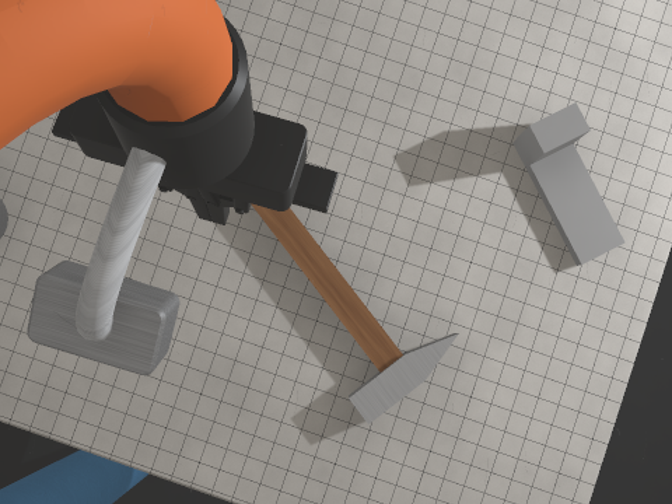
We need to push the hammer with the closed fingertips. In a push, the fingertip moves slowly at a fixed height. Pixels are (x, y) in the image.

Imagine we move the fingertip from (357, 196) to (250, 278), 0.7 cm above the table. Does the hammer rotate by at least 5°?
Yes.

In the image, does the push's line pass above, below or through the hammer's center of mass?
Above it

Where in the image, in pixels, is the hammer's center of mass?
(388, 365)

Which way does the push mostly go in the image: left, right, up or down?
left
